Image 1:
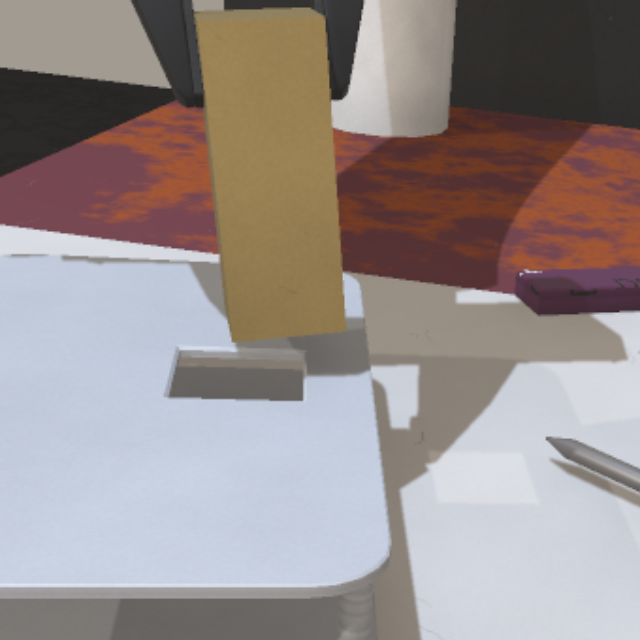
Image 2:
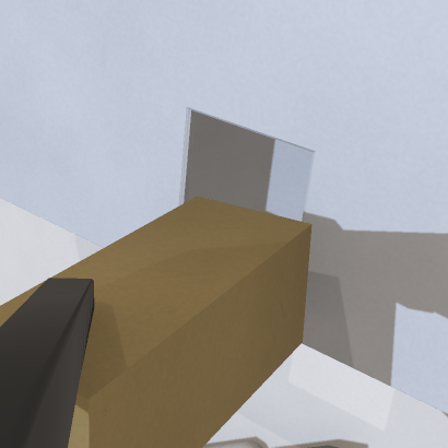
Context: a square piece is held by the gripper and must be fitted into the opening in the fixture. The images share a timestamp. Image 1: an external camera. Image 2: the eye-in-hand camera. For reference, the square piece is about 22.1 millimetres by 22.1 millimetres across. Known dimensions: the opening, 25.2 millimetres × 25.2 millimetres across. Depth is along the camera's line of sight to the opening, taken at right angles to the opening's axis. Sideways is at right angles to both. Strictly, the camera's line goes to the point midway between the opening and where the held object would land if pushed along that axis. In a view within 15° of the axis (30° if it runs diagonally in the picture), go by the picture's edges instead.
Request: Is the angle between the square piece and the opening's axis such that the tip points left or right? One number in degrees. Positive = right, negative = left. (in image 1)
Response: 5.8
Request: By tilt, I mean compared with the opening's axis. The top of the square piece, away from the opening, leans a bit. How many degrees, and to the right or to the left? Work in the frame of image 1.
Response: 5.8° to the left
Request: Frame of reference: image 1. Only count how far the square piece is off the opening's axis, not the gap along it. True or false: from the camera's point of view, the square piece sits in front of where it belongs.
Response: False
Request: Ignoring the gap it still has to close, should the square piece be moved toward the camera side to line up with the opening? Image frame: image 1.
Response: Yes
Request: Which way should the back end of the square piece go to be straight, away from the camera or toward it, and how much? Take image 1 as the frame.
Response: Toward the camera, 2.6 degrees.
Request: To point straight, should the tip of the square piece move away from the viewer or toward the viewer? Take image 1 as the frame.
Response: away
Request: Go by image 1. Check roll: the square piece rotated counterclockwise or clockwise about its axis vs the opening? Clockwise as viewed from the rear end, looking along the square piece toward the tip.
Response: counterclockwise
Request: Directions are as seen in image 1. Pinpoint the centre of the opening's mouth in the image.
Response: (239, 372)
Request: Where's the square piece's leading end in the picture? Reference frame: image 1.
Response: (283, 319)
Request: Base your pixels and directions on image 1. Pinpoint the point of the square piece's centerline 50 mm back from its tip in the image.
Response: (260, 63)
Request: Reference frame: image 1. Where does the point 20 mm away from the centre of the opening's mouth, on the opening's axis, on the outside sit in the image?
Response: (239, 275)
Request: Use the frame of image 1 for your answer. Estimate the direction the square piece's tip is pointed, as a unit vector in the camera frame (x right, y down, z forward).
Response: [0.01, 0.91, 0.40]
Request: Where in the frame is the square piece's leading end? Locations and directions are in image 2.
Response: (249, 267)
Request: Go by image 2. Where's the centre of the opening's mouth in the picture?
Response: (240, 193)
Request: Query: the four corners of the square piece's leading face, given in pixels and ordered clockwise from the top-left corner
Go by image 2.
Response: (197, 195), (311, 224), (302, 342), (193, 306)
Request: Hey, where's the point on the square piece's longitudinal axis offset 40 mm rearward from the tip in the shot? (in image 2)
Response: (111, 373)
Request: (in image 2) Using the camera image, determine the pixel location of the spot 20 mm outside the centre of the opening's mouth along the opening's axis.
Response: (176, 237)
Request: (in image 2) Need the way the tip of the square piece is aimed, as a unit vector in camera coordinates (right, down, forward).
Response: [0.54, -0.25, 0.81]
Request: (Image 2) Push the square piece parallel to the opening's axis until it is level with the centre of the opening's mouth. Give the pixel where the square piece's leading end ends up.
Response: (272, 248)
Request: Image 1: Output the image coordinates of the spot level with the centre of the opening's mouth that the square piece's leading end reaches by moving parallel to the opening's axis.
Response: (283, 358)
